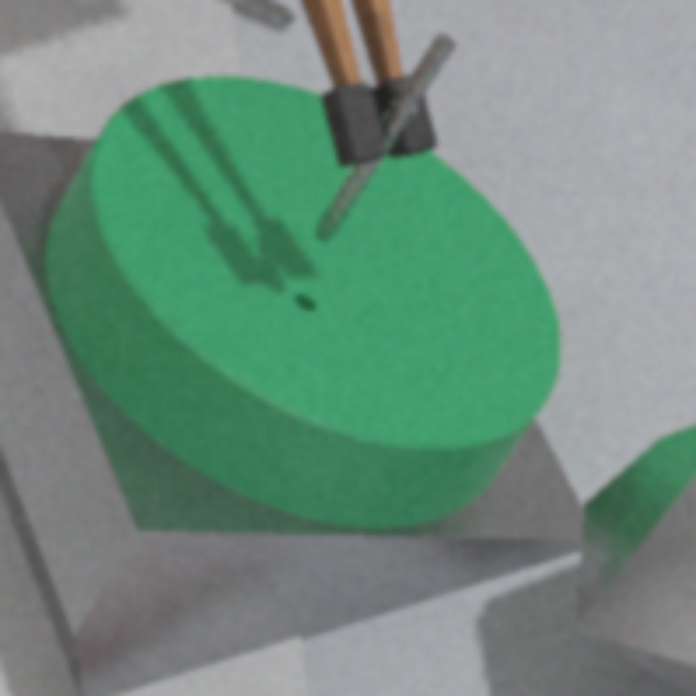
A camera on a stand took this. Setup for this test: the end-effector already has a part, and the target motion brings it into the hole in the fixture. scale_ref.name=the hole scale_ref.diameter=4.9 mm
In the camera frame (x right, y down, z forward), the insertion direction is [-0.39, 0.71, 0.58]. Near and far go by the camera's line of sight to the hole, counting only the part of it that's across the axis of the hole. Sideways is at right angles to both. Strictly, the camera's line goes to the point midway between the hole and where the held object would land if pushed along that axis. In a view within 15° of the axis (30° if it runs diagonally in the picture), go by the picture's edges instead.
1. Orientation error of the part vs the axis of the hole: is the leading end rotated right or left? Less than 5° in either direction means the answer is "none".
none
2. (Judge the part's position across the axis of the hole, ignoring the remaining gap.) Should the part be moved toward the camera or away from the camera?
away from the camera
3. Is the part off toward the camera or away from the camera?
toward the camera
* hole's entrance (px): (305, 302)
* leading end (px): (321, 237)
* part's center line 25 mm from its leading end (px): (378, 147)
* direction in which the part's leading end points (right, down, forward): [-0.40, 0.70, 0.59]
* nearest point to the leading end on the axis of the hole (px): (346, 236)
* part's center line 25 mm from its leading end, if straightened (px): (377, 145)
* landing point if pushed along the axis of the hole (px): (280, 304)
